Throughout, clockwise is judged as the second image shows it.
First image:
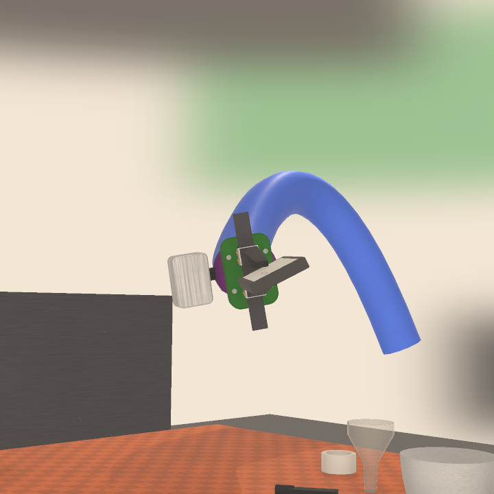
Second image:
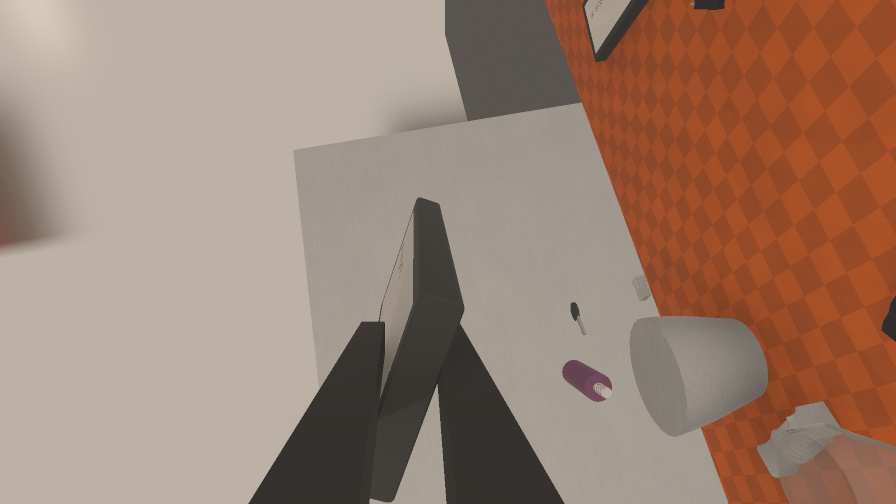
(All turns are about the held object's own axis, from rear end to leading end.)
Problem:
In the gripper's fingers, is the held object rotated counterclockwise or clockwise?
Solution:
clockwise

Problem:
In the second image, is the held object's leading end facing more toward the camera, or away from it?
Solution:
away
